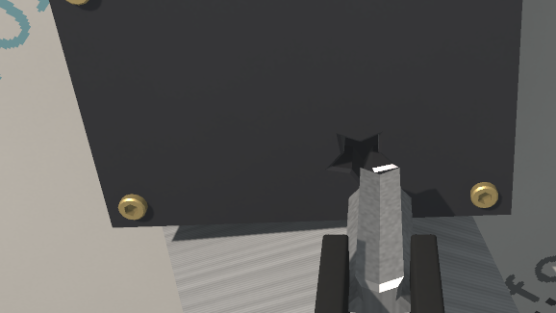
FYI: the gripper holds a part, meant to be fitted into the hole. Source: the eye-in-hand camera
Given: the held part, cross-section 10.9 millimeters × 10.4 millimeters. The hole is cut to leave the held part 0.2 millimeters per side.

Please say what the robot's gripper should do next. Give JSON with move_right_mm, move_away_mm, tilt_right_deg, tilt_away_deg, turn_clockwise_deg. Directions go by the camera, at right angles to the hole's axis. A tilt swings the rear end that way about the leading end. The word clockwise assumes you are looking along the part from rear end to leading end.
{"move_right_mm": -3.5, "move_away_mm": 0.2, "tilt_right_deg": 0, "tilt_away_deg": 0, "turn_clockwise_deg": -3}

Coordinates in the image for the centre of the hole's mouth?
[361, 158]

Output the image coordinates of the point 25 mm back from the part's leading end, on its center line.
[379, 297]

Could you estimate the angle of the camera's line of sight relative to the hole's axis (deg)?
36°

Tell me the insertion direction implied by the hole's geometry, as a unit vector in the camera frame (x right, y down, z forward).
[0.00, -0.43, 0.90]

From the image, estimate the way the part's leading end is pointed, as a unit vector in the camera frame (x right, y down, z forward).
[0.00, -0.43, 0.90]

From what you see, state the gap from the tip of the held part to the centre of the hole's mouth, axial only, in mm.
9 mm

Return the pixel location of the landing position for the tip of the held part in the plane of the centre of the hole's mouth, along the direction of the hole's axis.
[380, 158]

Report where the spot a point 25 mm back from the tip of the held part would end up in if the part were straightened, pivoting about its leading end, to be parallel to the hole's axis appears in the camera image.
[379, 297]
